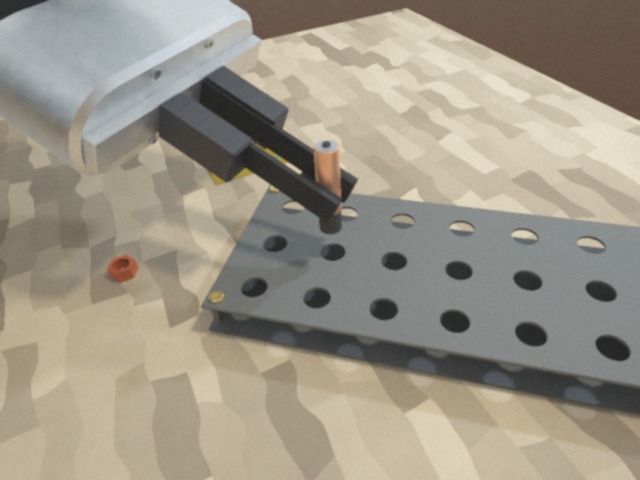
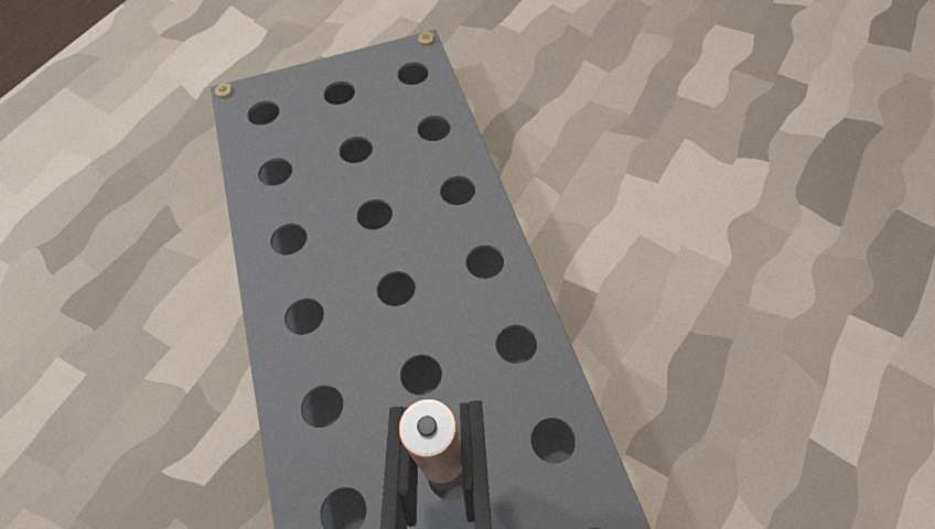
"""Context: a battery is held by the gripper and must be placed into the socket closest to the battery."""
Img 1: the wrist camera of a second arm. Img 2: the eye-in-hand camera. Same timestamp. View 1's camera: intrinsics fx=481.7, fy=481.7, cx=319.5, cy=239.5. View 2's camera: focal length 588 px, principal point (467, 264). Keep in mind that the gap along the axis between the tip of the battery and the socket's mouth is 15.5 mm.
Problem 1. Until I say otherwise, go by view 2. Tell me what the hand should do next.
It's lined up and straight, so push it straight in.
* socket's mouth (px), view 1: (332, 251)
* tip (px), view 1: (330, 227)
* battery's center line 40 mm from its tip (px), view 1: (326, 154)
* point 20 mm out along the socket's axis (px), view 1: (331, 220)
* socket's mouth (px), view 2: (450, 475)
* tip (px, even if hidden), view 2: (446, 467)
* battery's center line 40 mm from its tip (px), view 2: (429, 431)
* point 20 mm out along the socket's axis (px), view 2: (444, 462)
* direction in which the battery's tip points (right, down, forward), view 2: [0.05, 0.47, 0.88]
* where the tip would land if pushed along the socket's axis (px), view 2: (450, 477)
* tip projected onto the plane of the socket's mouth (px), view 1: (331, 251)
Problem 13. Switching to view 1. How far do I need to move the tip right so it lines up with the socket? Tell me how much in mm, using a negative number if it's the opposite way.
0.5
